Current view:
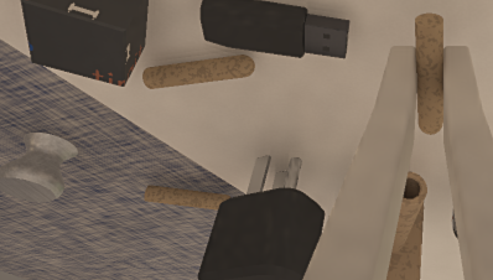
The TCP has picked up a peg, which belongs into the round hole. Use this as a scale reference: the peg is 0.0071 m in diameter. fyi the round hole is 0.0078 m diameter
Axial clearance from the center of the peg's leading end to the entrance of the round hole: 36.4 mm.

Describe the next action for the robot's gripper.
Tilt the peg's back end 17° right and 12° to the near side, pivoting on its tip. Move the peg 0.8 mm to the far side. Then guide it straight in.
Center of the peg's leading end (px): [430, 131]
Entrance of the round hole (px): [409, 187]
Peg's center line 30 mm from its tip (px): [429, 41]
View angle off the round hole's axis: 29°
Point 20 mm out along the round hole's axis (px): [420, 158]
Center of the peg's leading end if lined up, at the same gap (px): [431, 129]
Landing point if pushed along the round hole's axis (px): [408, 189]
